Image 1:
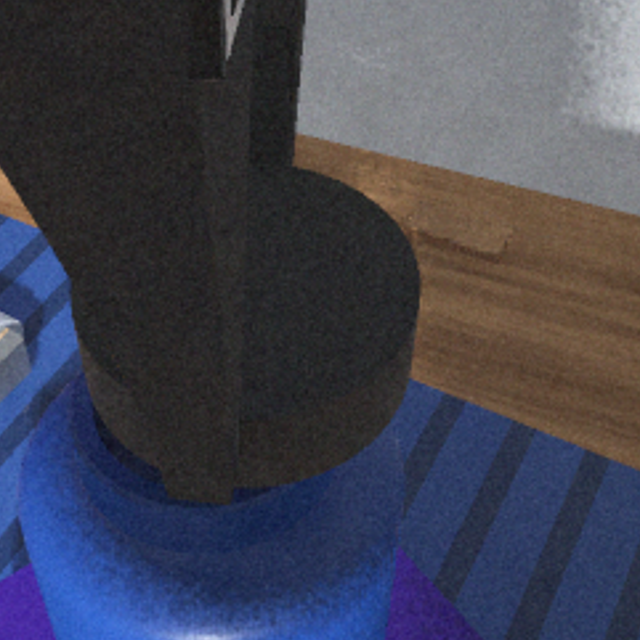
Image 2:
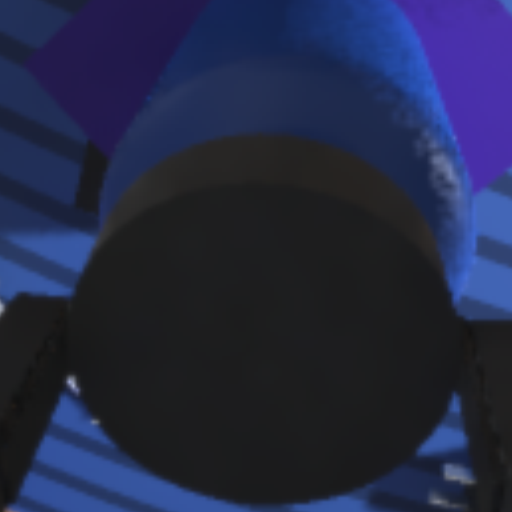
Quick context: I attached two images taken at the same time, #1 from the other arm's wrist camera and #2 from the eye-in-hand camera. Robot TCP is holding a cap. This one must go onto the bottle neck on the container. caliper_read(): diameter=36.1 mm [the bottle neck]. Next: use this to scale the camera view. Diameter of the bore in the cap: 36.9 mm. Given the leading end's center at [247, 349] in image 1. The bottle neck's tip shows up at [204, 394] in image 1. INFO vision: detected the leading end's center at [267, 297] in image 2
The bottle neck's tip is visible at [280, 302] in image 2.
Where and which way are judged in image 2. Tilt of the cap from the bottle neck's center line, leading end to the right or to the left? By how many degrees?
left, 1°
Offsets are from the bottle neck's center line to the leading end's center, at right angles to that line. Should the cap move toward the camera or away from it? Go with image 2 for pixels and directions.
away
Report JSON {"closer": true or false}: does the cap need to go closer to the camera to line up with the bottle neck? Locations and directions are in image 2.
{"closer": false}
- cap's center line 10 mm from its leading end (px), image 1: [245, 296]
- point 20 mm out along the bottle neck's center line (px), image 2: [270, 397]
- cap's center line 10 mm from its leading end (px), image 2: [264, 345]
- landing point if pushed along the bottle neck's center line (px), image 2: [272, 262]
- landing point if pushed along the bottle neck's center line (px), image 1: [249, 392]
